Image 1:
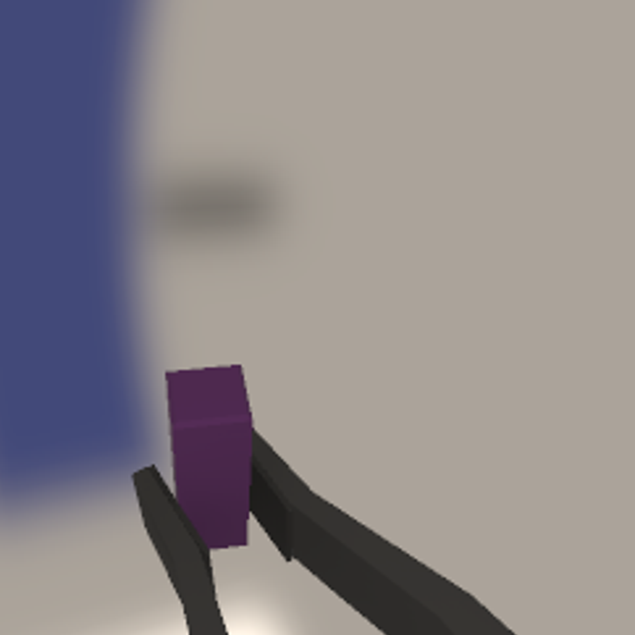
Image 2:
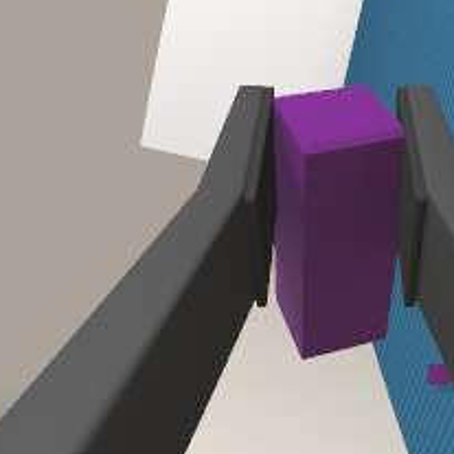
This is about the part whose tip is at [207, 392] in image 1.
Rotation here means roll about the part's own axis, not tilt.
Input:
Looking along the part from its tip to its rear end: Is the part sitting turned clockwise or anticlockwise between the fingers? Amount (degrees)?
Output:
clockwise, 21°
